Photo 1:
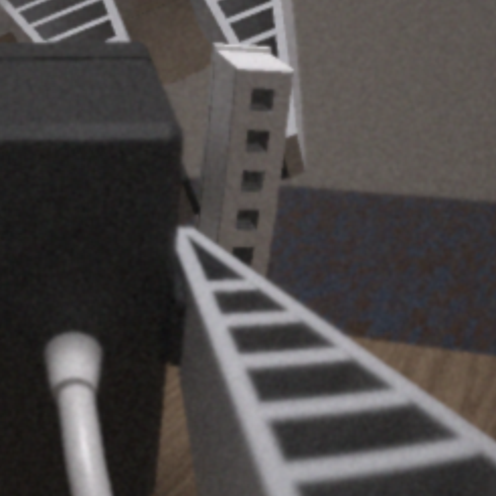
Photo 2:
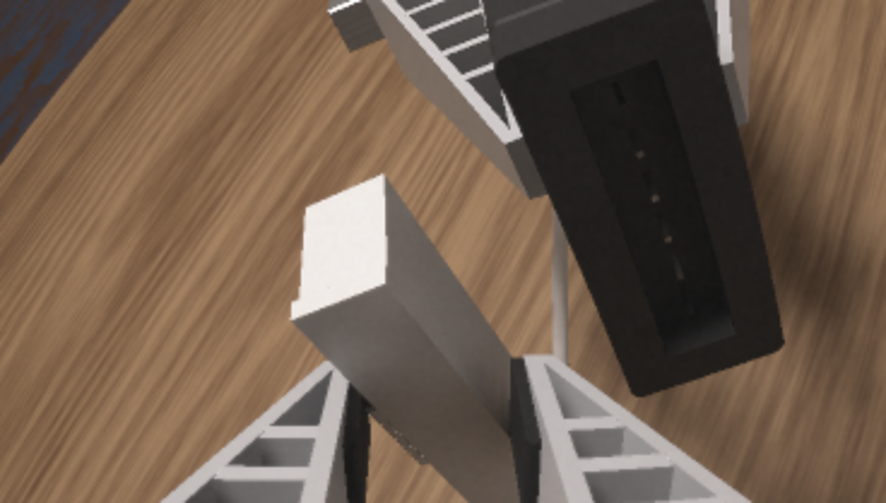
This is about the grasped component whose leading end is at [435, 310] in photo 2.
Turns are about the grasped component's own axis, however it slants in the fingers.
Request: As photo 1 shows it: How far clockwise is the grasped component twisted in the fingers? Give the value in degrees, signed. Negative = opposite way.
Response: 25.5
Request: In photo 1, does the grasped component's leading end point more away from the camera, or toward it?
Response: toward
